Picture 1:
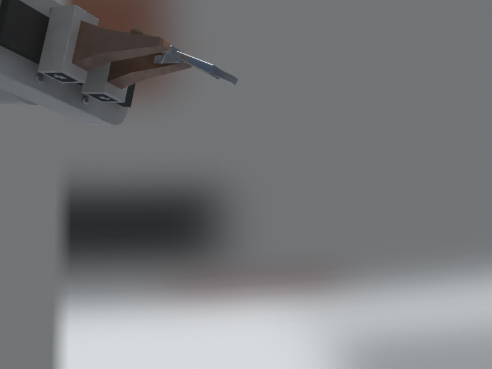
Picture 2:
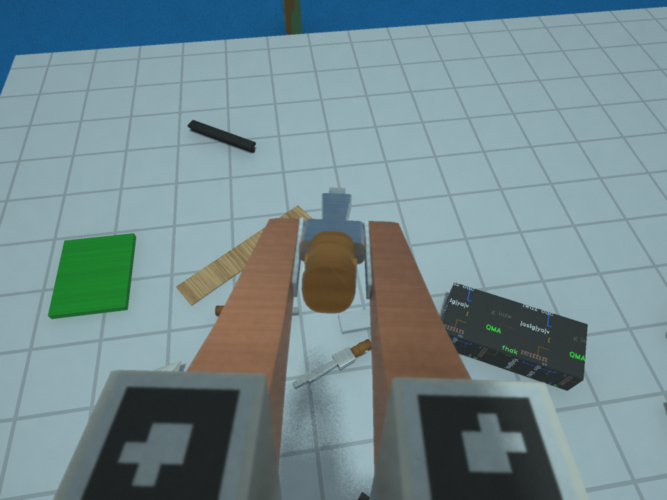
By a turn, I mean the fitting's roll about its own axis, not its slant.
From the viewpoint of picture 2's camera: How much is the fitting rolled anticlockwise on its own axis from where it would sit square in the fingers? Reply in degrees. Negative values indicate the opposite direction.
-1
